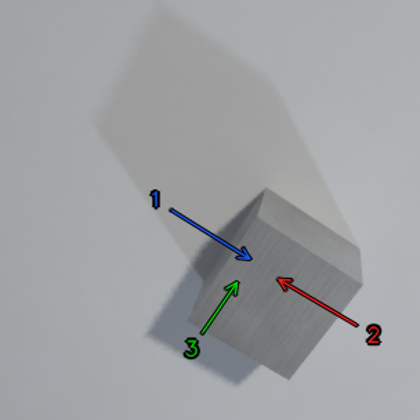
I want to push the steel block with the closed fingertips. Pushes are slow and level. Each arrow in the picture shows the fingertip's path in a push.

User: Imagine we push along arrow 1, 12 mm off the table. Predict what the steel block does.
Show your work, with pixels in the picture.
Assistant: The push goes from [171, 210] to [249, 258].
In the picture, it goes mostly right.
The center of mass is at [277, 283]. Projected to the push's height, it's at [278, 276].
The push's line passes through the center of mass.
Pushing right, through the center of mass, slides it with almost no turn.
Answer: It slides along with almost no turn.
